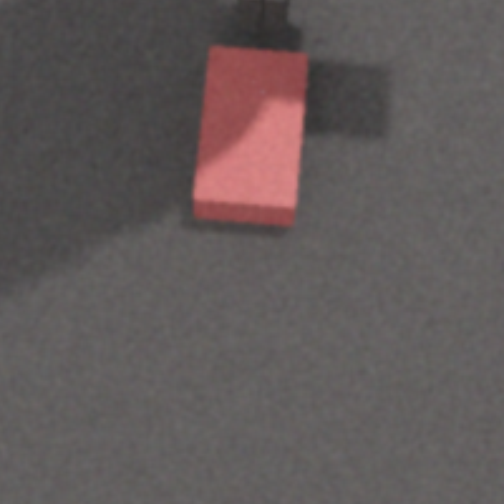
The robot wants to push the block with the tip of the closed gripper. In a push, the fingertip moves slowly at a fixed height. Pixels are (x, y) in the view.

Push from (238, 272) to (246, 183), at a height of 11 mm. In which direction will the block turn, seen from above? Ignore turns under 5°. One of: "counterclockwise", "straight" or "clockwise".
straight
